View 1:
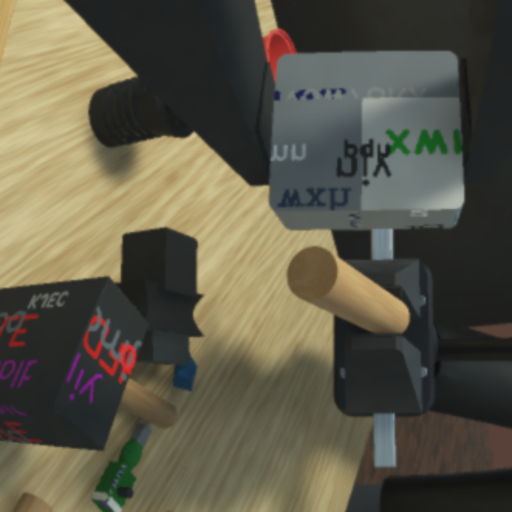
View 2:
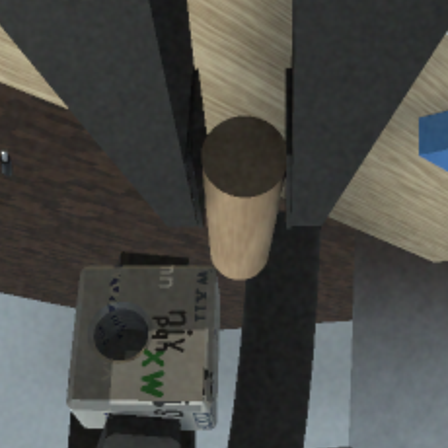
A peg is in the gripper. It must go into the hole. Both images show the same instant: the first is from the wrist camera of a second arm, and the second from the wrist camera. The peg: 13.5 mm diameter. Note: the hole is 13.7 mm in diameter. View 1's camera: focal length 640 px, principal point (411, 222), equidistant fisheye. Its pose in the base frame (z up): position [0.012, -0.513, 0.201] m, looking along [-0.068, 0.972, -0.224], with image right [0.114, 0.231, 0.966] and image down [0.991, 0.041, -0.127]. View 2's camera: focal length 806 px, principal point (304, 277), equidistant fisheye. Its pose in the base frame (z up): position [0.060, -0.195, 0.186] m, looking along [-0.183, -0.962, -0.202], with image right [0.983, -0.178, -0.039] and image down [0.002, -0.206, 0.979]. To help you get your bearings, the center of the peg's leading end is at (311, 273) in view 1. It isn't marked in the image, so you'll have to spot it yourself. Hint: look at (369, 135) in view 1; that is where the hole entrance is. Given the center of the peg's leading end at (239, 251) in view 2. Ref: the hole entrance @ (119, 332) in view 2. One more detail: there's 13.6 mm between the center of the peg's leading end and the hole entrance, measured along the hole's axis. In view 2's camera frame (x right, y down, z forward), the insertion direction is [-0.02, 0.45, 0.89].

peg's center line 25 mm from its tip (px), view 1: (347, 294)
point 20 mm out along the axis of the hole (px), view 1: (373, 164)
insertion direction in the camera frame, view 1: [0.02, -0.25, -0.97]
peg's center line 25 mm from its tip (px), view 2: (241, 223)
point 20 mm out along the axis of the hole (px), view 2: (103, 296)
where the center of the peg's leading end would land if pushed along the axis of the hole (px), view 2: (242, 278)
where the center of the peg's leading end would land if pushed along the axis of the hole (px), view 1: (303, 262)
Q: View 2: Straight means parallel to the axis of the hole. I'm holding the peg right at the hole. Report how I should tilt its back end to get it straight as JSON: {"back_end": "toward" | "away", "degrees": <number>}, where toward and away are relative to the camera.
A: {"back_end": "away", "degrees": 16}
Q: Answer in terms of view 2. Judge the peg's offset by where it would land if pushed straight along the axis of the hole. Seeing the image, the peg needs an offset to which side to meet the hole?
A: The left
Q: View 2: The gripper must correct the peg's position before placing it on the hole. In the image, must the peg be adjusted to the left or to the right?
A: To the left
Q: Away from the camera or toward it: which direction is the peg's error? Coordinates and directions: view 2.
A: Away from the camera.
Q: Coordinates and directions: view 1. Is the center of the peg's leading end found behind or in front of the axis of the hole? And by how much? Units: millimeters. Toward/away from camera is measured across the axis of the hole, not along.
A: 23.4 mm in front
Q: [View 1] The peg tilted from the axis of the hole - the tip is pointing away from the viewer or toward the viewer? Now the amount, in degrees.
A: 9° away
